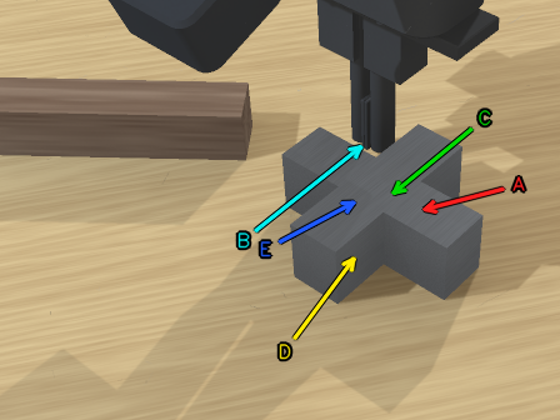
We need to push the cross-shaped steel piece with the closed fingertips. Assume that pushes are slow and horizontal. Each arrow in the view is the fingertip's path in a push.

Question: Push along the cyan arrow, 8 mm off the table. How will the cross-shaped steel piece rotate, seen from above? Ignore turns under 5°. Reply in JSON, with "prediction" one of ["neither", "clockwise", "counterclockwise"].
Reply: {"prediction": "clockwise"}

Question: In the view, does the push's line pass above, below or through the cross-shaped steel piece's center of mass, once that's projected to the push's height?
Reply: Above it

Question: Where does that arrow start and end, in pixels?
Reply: From [256, 230] to [360, 147]
